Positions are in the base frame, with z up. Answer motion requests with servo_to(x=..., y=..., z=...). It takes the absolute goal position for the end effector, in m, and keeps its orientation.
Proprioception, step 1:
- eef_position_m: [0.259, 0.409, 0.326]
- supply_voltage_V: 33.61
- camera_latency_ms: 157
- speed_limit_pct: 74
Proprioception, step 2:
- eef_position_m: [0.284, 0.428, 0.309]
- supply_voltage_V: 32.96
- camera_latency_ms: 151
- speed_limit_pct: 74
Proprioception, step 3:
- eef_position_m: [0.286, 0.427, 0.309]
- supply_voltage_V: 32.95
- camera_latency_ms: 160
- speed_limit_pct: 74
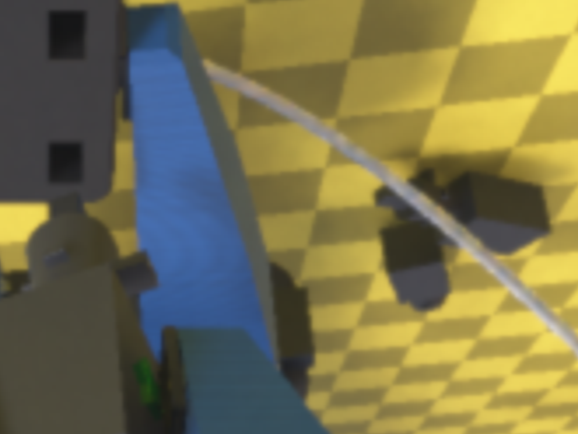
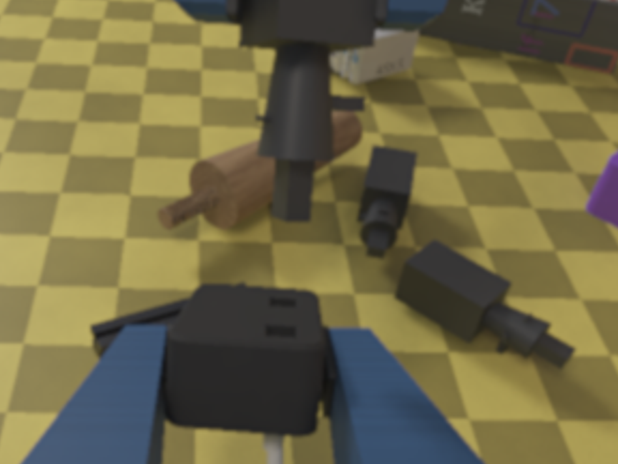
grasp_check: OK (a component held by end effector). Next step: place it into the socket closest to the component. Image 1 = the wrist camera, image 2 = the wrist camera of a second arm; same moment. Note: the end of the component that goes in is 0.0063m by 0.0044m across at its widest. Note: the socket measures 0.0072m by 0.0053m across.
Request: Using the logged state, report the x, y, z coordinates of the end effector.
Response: [0.286, 0.427, 0.309]
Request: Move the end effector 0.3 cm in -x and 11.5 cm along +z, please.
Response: servo_to(x=0.283, y=0.427, z=0.424)
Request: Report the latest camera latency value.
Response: 160 ms
